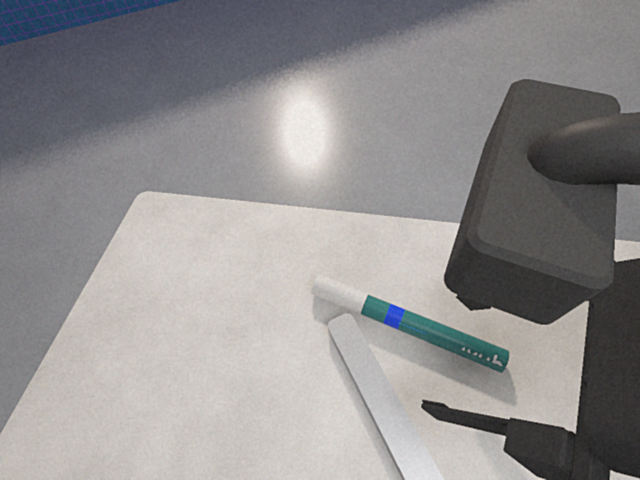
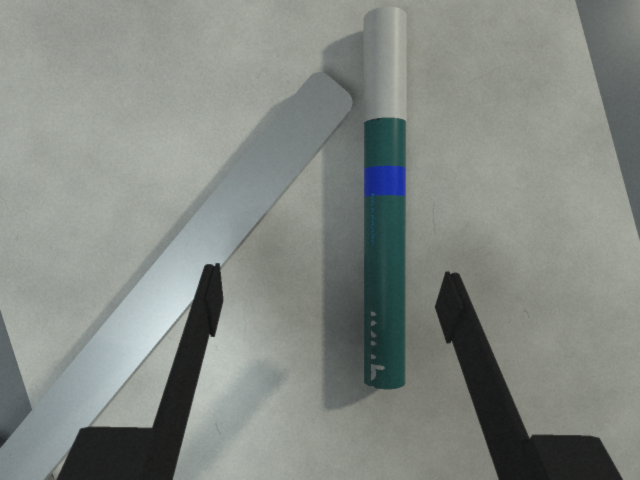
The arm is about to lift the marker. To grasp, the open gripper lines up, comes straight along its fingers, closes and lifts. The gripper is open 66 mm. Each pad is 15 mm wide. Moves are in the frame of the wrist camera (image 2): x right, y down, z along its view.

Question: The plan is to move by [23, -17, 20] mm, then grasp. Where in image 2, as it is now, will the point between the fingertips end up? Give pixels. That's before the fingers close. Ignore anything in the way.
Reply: [397, 229]

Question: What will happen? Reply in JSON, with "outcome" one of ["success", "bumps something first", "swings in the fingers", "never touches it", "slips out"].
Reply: {"outcome": "never touches it"}

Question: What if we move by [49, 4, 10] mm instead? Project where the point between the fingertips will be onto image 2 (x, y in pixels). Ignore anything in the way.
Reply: [479, 293]

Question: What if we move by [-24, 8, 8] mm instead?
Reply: [256, 308]
